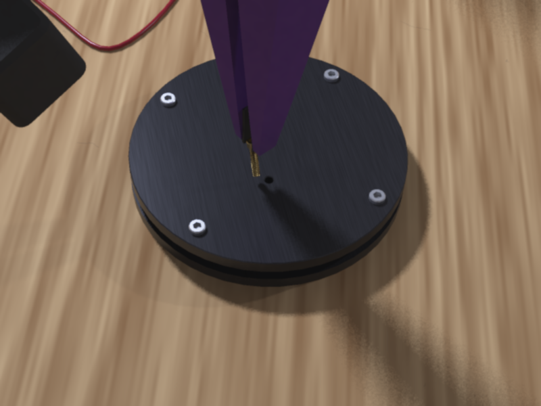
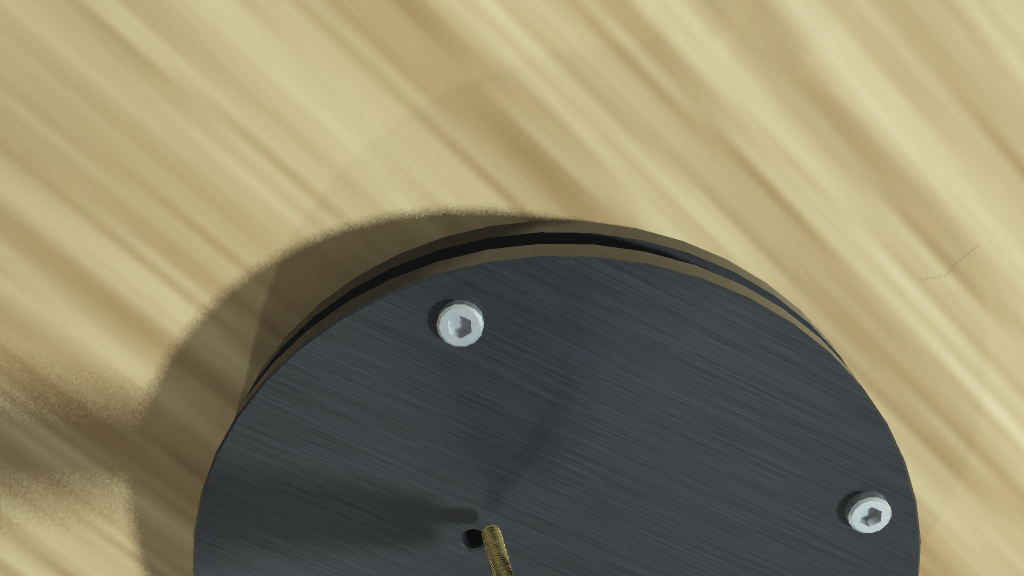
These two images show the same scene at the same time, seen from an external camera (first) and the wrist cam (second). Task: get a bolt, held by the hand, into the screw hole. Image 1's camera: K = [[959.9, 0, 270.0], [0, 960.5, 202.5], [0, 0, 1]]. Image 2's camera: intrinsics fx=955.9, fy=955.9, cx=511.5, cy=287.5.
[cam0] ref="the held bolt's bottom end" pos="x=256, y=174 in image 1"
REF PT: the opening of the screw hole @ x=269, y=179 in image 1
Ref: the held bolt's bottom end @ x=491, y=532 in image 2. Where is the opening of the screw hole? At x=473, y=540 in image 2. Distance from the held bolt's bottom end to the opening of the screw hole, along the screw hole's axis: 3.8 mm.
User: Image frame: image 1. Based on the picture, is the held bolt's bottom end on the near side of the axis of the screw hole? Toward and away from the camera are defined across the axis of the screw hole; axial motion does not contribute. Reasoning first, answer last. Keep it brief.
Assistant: Image 1: leading end at x=256, y=174, screw hole at x=269, y=179
Image 2: leading end at x=491, y=532, screw hole at x=473, y=540
Let g be the gap along the axis, d the offset away from image 1's camera, and s the offset to the right in image 1
s ≈ -5.2 mm
In image 1 it looks 1.9 mm out along the axis: 0.63 g + 0.78 d + 0.01 s = 1.9
In image 2 it looks 2.7 mm across the axis (right is positive): 0.79 d - 0.61 s = 2.7
Solving: g = 3.8 mm, d = -0.6 mm
So: yes
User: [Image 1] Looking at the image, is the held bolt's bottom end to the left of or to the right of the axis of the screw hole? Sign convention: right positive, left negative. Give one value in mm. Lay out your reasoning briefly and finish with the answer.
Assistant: Leading end at x=256, y=174, screw hole at x=269, y=179
Gap along the axis ≈ 3.8 mm
Pushed straight in, it lands at x=256, y=180
Its miss has a component of 12.7 px left
Scale that way ≈ 2.44 px/mm
Offset = 12.7 / 2.44 = 5.2 mm
So: -5.2
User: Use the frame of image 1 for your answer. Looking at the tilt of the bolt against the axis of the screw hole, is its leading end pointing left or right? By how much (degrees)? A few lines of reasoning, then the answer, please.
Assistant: Leading end at x=256, y=174
10 mm back along its center line: x=254, y=155
If it were straight, that would be at x=256, y=158
The difference has a component of 2.9 px left
At about 2.51 px/mm, that's 2.9 / 2.51 = 1.2 mm
Its back end leans asin(1.2 / 10) = 7° that way, so its leading end points right
So: right, 7°
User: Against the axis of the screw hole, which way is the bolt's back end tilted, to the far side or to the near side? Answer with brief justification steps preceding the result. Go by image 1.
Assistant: Leading end at x=256, y=174
10 mm back along its center line: x=254, y=155
If it were straight, that would be at x=256, y=158
The difference has a component of 2.9 px to the far side
At about 1.91 px/mm, that's 2.9 / 1.91 = 1.5 mm
Its back end leans asin(1.5 / 10) = 9° that way, so its leading end points to the near side
So: far side
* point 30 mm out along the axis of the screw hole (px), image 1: x=270, y=130
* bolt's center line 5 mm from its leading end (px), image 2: x=496, y=552
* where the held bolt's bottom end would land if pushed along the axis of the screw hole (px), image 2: x=491, y=517
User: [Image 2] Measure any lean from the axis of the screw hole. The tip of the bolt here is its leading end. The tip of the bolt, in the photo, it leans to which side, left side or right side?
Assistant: left
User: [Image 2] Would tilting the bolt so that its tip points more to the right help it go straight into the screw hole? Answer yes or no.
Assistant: yes
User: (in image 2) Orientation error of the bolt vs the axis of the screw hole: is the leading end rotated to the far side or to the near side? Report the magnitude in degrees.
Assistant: 0°
